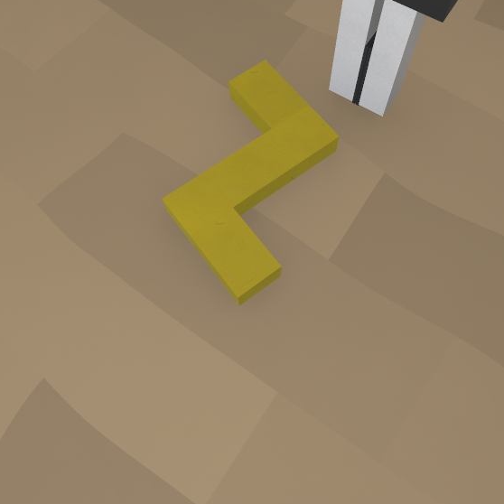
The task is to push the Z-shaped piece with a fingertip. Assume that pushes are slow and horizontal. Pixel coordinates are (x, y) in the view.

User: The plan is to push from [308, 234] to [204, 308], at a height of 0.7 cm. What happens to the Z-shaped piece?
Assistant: It slides, and turns clockwise by about 30° (seen from above).
